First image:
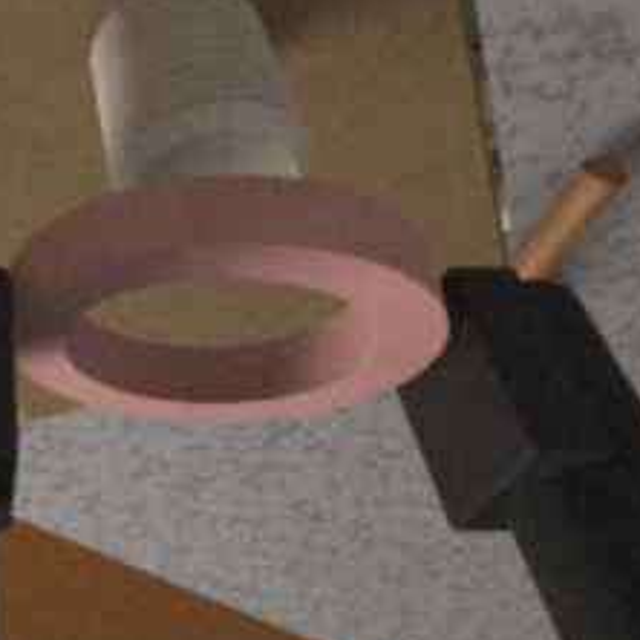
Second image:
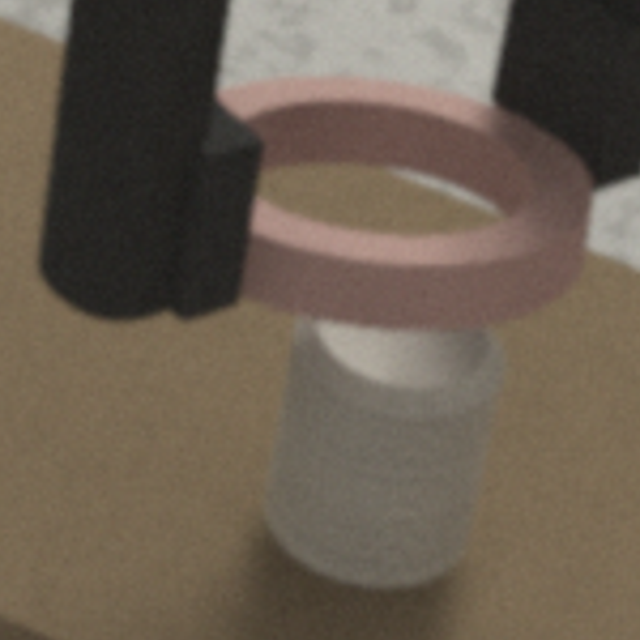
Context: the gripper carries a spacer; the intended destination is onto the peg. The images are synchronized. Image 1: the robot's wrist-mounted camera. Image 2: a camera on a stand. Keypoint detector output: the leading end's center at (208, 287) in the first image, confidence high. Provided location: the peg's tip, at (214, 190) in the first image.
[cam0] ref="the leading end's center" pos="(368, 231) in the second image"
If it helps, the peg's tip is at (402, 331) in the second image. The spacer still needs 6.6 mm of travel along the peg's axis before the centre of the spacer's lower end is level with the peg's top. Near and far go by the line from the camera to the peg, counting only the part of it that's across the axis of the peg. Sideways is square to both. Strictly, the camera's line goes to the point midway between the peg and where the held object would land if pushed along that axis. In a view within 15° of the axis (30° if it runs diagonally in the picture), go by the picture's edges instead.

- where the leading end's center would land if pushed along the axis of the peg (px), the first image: (196, 239)

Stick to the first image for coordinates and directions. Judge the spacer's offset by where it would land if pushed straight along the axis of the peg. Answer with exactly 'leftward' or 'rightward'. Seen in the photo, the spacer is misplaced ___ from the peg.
leftward

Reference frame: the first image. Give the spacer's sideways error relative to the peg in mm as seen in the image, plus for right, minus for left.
-3 mm
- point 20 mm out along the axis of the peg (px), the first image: (261, 355)

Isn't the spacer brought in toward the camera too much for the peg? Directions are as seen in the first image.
No

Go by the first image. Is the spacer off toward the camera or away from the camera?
away from the camera
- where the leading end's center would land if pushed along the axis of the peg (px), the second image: (358, 284)
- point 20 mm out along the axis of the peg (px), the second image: (435, 165)

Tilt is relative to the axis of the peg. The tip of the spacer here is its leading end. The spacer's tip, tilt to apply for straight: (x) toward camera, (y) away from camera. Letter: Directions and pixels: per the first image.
y

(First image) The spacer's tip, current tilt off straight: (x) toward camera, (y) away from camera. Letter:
x
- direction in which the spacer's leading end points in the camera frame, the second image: [-0.08, 0.93, 0.36]
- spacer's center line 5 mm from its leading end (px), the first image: (212, 331)

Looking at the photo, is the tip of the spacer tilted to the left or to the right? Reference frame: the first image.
To the right.

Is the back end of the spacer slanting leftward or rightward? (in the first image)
It slants leftward.
